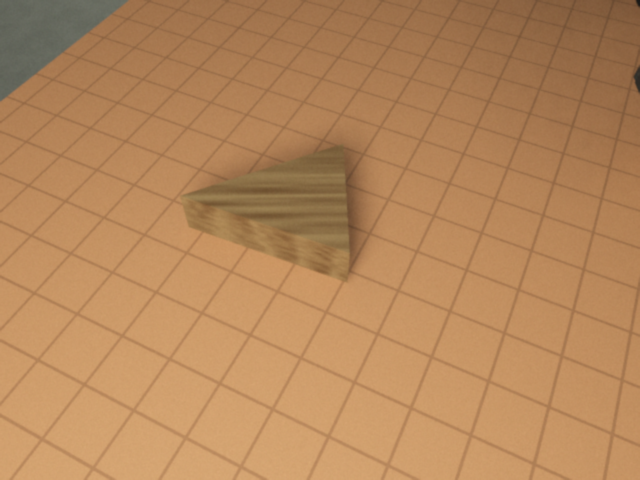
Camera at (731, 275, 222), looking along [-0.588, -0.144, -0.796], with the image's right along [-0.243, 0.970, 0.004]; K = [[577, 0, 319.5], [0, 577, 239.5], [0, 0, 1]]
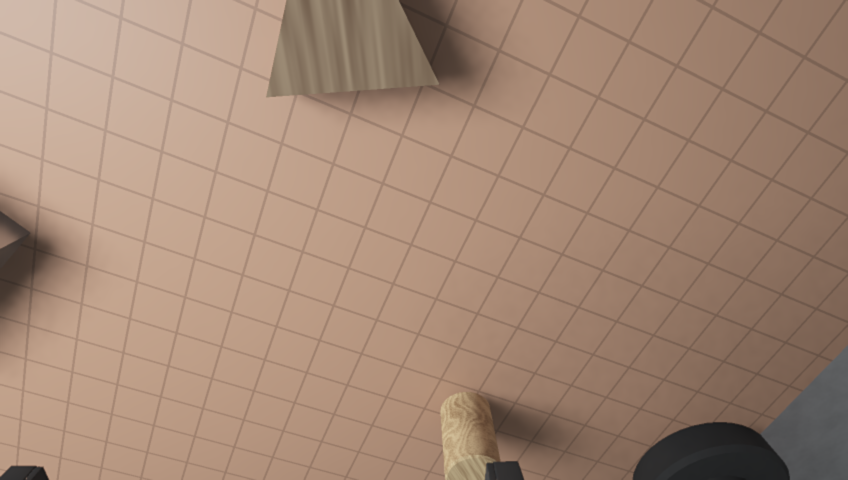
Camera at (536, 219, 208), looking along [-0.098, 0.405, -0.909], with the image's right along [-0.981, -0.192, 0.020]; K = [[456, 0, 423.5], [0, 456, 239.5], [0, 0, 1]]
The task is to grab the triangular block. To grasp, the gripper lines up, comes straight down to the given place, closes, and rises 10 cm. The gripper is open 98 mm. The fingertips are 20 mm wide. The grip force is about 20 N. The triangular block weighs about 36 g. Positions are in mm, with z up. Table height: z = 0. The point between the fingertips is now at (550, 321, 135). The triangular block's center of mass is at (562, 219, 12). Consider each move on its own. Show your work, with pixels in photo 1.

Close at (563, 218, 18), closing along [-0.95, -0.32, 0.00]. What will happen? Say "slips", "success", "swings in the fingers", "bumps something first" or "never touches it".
Open fingertips: (284, 131) and (295, 291)
Their height above the table: 18 mm
Way in: clear.
The fingers overlap it by 5 mm from their tips.
Width at the pads: 52 mm
Once gripped, the pads press on it about 25° from head-on.
Weight: about 36 g
Center of mass: (291, 210), 1 mm horizontally from the middle of where it's gripped
The pads can hold that.
Answer: success

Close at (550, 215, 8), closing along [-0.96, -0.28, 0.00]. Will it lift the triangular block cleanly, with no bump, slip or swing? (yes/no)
Open fingertips: (290, 128) and (291, 278)
Their height above the table: 8 mm
Way in: clear.
The fingers overlap it by 15 mm from their tips.
Width at the pads: 53 mm
Once gripped, the pads press on it about 25° from head-on.
Weight: about 36 g
Center of mass: (291, 210), 1 mm horizontally from the middle of where it's gripped
The pads can hold that.
Answer: yes

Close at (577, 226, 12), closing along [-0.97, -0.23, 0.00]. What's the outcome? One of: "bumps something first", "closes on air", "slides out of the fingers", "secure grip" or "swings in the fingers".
Open fingertips: (291, 332) and (300, 161)
Their height above the table: 12 mm
Way in: clear.
The fingers overlap it by 11 mm from their tips.
Width at the pads: 56 mm
Once gripped, the pads press on it about 25° from head-on.
Weight: about 36 g
Center of mass: (291, 210), 4 mm horizontally from the middle of where it's gripped
The pads can hold that.
Answer: secure grip

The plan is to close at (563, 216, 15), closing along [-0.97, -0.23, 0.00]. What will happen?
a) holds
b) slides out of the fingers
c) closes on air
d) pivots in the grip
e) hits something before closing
Open fingertips: (277, 295) and (289, 135)
Their height above the table: 15 mm
Way in: clear.
The fingers overlap it by 8 mm from their tips.
Width at the pads: 50 mm
Once gripped, the pads press on it about 25° from head-on.
Weight: about 36 g
Center of mass: (291, 210), 3 mm horizontally from the middle of where it's gripped
The pads can hold that.
Answer: a

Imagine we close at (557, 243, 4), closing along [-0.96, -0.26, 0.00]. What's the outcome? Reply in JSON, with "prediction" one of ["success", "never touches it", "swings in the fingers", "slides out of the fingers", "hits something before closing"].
Open fingertips: (339, 151) and (348, 309)
Their height above the table: 4 mm
Way in: clear.
The fingers overlap it by 19 mm from their tips.
Width at the pads: 66 mm
Once gripped, the pads press on it head-on.
Weight: about 36 g
Center of mass: (291, 210), 23 mm horizontally from the middle of where it's gripped
The pads can hold that.
Answer: {"prediction": "success"}

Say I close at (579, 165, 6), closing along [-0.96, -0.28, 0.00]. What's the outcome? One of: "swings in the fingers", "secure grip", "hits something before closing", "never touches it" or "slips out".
Open fingertips: (185, 151) and (160, 312)
Their height above the table: 6 mm
Way in: clear.
The fingers overlap it by 17 mm from their tips.
Width at the pads: 2 mm
Once gripped, the pads press on it about 25° from head-on.
Weight: about 36 g
Center of mass: (291, 210), 49 mm horizontally from the middle of where it's gripped
The pads can hold that.
Answer: secure grip
